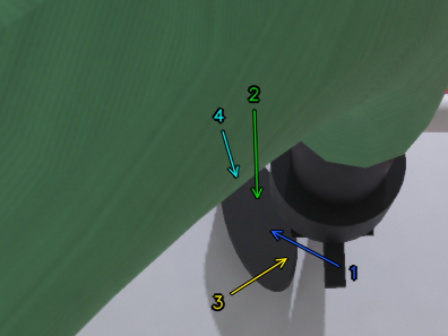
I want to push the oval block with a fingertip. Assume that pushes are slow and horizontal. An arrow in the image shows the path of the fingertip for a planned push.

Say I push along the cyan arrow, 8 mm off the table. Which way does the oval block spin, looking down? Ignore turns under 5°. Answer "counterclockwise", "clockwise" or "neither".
neither
